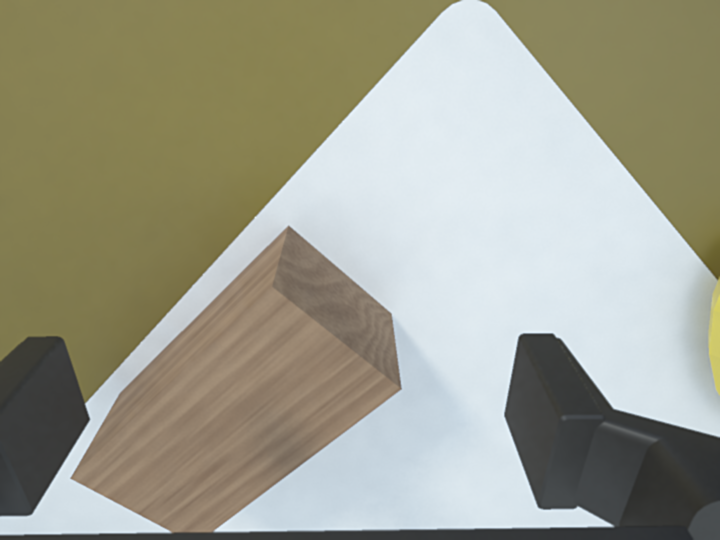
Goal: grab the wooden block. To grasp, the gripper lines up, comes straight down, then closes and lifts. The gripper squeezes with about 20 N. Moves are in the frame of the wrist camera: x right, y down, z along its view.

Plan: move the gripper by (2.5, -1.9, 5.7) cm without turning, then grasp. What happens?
A finger hits the wooden block on the way in.

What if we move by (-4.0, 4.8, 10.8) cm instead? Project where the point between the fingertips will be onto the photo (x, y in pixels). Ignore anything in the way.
(237, 433)

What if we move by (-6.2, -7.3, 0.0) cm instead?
(32, 70)

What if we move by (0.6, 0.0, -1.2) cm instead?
(315, 389)

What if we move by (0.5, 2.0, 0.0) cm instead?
(318, 461)

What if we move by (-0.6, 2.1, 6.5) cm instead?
(300, 398)

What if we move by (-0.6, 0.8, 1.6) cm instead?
(281, 393)

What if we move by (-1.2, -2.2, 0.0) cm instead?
(246, 286)

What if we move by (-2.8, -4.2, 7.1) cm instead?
(244, 225)
